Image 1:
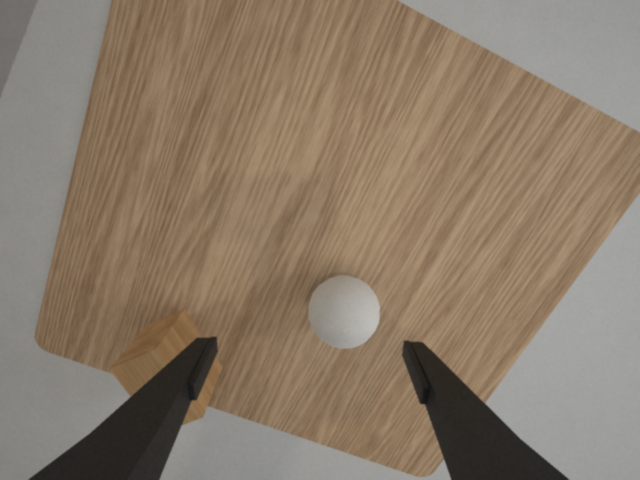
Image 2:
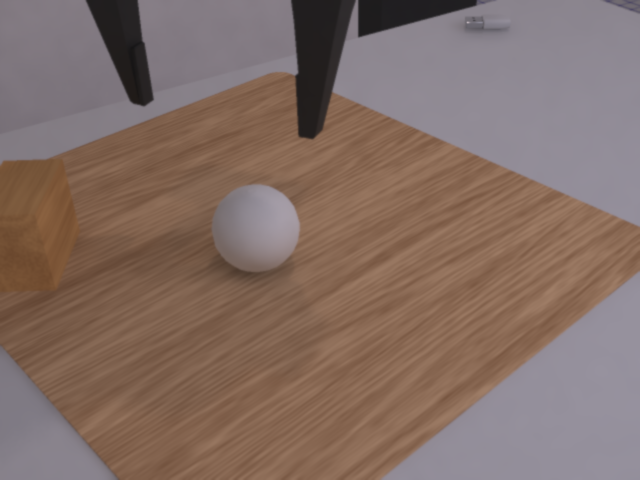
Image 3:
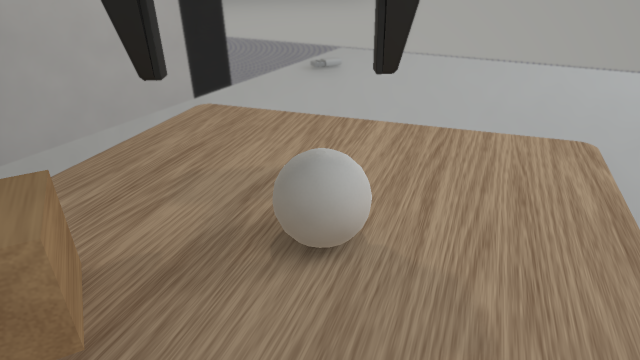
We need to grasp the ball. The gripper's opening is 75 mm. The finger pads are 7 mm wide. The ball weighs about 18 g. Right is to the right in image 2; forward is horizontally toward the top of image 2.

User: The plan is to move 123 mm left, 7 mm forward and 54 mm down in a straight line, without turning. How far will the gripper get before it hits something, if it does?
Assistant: About 121 mm
